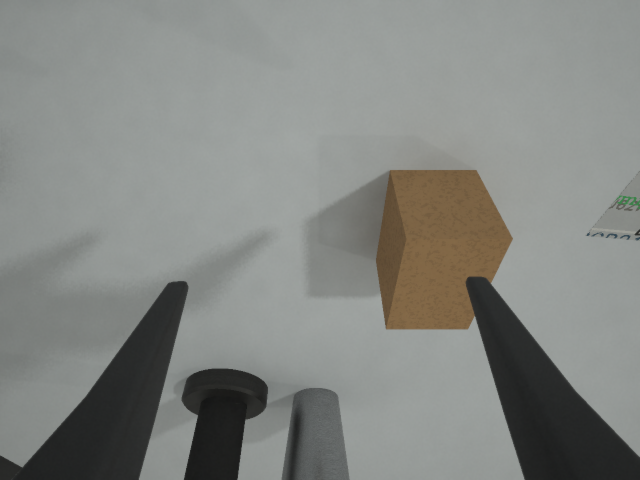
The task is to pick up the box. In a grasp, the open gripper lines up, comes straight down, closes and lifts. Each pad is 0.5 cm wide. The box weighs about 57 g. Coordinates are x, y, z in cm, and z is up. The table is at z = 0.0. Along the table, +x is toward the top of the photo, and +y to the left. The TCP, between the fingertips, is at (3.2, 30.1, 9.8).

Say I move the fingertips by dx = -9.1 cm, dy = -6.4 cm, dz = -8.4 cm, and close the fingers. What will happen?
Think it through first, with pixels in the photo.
Open fingertips: (341, 273) and (489, 270)
Their height above the table: 1.4 cm
Way in: clear.
The fingers overlap it by 4.4 cm from their tips.
Width at the pads: 5.0 cm
Once gripped, the pads press on it head-on.
Weight: about 57 g
Center of mass: (430, 252), 3.5 cm horizontally from the middle of where it's gripped
The pads can hold that.
Answer: It's held firmly, and lifts cleanly.
